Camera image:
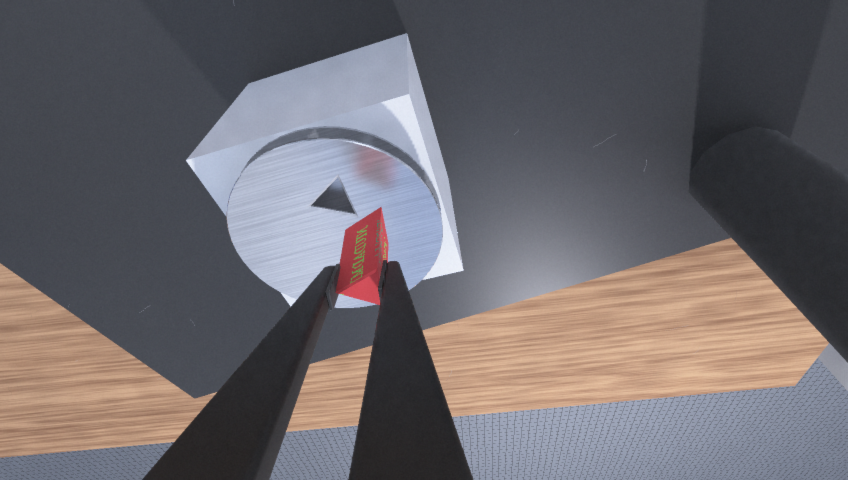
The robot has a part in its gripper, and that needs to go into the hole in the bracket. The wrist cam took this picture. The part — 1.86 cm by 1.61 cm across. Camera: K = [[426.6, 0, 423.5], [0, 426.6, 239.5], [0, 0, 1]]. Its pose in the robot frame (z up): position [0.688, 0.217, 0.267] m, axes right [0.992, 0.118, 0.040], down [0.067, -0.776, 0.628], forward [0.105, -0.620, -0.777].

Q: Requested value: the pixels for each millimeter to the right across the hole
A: 2.3
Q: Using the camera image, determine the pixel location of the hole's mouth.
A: (334, 200)
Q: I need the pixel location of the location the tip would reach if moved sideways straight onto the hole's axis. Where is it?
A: (328, 228)
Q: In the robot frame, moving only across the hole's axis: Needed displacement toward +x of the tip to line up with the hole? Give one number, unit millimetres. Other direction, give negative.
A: -17.3
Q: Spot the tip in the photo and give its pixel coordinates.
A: (371, 225)
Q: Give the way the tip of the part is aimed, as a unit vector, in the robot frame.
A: [0.00, 0.00, -1.00]
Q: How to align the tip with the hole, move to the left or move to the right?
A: Left
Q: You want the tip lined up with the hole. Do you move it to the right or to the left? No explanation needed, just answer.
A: Left
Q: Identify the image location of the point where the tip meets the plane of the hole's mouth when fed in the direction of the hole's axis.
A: (374, 198)
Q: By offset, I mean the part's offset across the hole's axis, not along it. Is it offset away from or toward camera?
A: Toward
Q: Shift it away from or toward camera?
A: Away
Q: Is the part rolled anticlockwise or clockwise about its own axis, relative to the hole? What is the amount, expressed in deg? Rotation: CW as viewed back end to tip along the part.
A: Clockwise, 10 deg
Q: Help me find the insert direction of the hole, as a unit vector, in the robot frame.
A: [0.00, 0.00, -1.00]
